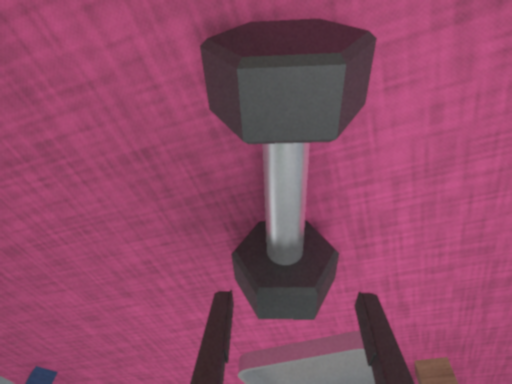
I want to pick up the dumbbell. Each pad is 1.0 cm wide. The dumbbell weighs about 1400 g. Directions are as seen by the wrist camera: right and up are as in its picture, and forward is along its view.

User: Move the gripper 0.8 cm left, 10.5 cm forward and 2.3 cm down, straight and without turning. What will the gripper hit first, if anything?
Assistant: The dumbbell

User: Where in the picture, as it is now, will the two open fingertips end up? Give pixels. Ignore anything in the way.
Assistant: (232, 281) and (299, 281)

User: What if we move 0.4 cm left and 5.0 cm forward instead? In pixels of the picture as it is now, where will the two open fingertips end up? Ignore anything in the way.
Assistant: (232, 267) and (320, 268)

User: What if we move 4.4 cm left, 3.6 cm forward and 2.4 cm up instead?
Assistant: (152, 226) and (246, 226)
